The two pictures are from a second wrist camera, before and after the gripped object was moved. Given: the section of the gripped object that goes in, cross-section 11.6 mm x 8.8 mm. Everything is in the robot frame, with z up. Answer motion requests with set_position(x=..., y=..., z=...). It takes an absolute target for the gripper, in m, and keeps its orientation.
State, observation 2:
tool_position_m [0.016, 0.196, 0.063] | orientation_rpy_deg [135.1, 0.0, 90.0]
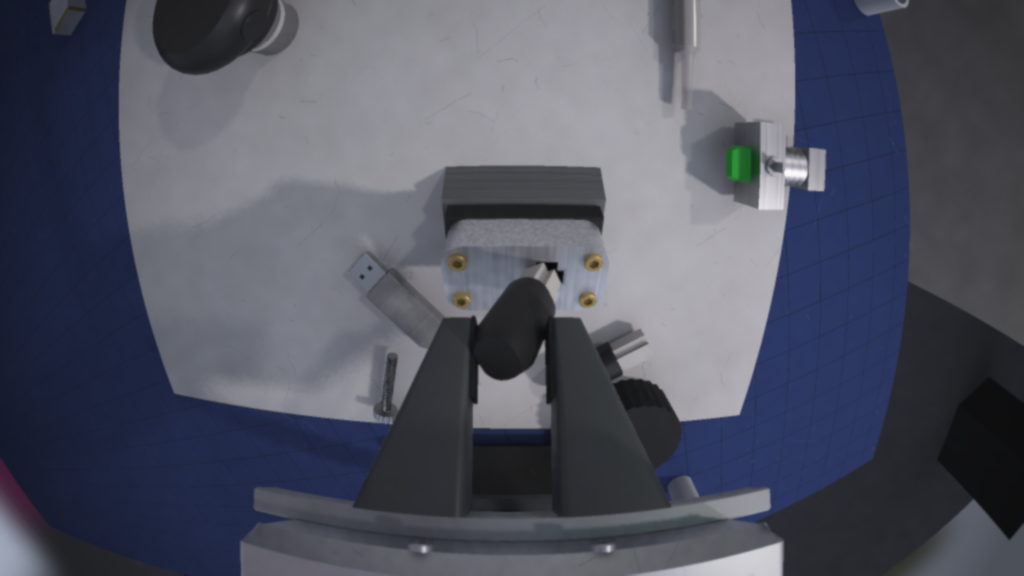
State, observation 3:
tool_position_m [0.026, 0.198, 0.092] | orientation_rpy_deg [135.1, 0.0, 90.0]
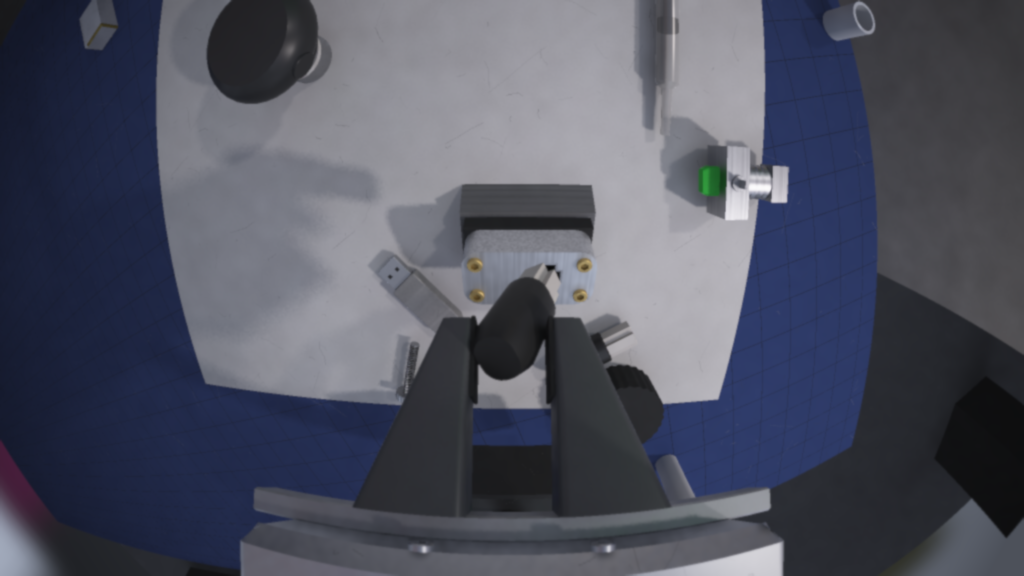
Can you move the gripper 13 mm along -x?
set_position(x=0.013, y=0.198, z=0.092)
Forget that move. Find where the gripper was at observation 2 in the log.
[0.016, 0.196, 0.063]
